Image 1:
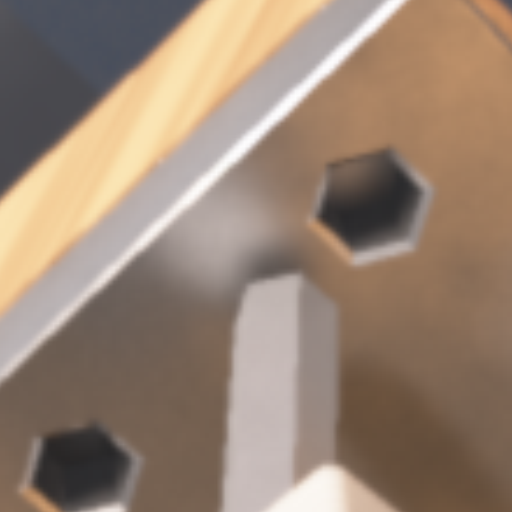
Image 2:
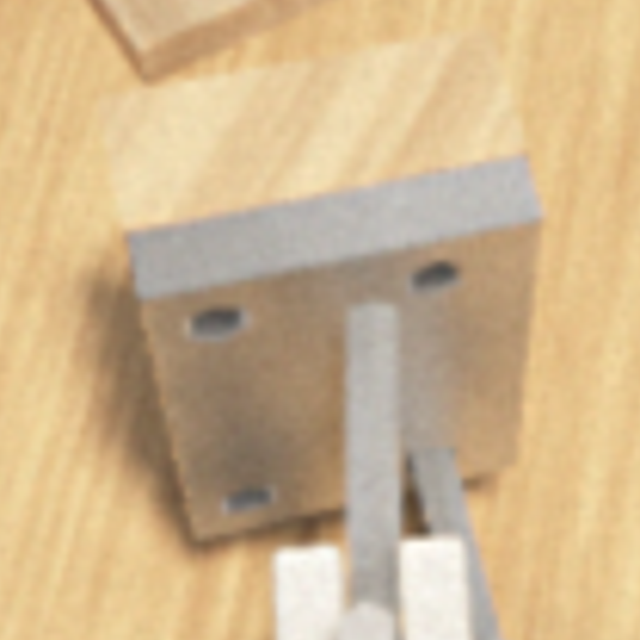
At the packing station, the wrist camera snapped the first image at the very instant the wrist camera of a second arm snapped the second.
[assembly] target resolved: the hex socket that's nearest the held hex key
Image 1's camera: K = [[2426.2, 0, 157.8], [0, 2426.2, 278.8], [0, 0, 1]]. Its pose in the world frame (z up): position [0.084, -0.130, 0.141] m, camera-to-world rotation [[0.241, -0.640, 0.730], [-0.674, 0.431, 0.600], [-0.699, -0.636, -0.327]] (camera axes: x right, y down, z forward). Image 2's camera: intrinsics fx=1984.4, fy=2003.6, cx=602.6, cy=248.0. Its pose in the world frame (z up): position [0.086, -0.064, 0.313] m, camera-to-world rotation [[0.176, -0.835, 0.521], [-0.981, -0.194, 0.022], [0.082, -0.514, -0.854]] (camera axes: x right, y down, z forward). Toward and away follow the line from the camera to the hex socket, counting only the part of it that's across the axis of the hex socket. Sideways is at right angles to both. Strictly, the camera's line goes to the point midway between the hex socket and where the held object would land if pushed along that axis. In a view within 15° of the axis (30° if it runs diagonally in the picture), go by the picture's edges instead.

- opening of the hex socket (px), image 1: (371, 207)
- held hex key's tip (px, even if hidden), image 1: (285, 312)
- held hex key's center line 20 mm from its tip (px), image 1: (279, 474)
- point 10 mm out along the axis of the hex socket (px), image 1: (395, 258)
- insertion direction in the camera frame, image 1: [-0.08, -0.38, 0.92]
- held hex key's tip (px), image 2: (372, 313)
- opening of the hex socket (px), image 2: (435, 279)
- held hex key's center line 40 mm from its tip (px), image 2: (374, 593)
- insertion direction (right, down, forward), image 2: [-0.28, -0.83, 0.48]
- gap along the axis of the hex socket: 3 mm
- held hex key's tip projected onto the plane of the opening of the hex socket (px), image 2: (367, 294)
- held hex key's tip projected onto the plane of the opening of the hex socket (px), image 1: (280, 297)

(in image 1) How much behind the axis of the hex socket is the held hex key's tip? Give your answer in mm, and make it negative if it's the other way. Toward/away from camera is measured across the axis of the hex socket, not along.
4

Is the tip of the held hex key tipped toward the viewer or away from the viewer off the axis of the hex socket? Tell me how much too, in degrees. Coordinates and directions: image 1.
toward, 5 deg

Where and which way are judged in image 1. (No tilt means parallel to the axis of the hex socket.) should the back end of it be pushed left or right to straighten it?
right

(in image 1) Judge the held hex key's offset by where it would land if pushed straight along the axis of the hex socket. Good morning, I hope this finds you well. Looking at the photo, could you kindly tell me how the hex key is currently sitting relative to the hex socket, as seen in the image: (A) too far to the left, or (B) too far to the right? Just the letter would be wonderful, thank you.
A

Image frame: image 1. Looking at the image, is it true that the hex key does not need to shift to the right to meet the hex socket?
No

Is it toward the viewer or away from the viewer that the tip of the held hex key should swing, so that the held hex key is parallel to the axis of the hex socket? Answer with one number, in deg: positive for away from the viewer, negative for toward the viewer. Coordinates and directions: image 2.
-1

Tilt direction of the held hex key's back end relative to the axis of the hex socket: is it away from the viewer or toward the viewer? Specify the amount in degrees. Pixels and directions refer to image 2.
toward, 1 deg
